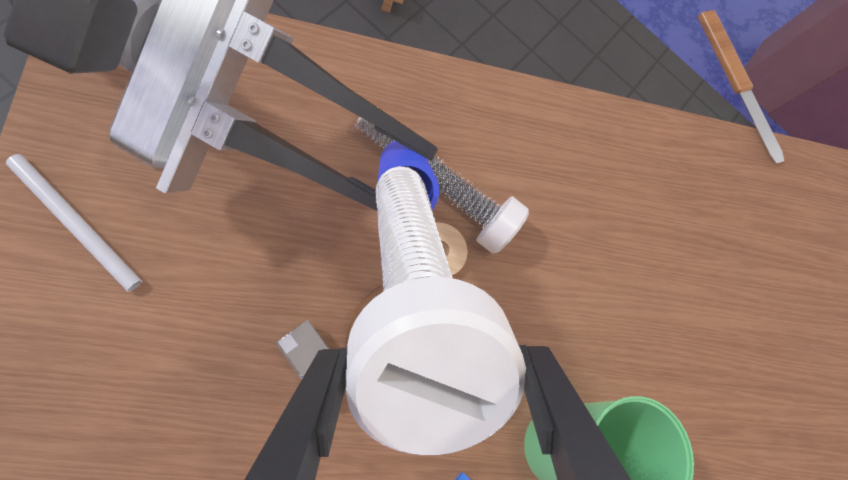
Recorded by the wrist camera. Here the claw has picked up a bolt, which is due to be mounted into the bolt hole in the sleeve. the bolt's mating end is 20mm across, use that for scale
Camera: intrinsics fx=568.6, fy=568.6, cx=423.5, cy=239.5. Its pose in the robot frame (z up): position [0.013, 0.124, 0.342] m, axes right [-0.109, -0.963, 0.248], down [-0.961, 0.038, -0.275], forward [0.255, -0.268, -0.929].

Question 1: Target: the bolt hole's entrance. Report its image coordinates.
(408, 191)
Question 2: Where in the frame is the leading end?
(400, 189)
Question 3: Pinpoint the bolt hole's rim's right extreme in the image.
(433, 191)
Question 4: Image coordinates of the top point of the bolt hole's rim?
(407, 166)
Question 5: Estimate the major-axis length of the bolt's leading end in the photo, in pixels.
44 px
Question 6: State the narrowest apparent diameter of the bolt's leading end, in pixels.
41 px
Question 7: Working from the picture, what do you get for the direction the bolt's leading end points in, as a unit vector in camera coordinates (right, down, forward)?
[-0.10, -0.42, 0.90]
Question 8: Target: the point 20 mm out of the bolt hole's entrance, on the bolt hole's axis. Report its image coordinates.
(409, 201)
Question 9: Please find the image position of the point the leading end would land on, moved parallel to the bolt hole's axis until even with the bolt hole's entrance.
(400, 188)
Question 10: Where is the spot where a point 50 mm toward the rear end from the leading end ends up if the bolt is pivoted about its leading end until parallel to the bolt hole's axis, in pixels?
(403, 218)
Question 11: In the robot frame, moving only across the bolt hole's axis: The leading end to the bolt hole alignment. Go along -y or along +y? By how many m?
-y, 0.0033 m
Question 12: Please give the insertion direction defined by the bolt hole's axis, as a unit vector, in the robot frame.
[0.51, -0.21, -0.83]
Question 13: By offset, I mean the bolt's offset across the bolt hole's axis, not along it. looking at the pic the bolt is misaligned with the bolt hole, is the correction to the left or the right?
to the right
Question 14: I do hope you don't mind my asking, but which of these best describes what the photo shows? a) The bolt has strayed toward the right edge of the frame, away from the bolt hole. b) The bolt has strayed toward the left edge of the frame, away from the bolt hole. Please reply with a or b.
b
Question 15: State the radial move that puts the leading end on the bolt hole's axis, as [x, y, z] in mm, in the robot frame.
[-1.5, -3.3, -0.1]
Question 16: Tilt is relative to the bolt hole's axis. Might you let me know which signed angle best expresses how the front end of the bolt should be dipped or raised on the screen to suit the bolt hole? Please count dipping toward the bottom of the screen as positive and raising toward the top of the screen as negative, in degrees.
+9°
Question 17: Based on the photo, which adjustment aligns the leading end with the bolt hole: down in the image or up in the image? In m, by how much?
down, 0.0015 m
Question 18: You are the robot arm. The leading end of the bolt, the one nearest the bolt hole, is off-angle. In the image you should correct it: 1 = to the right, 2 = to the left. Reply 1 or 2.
1
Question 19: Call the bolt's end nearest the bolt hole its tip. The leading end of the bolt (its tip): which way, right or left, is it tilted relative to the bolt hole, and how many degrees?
Left, 2°
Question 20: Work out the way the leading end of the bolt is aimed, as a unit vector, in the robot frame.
[0.64, -0.16, -0.75]
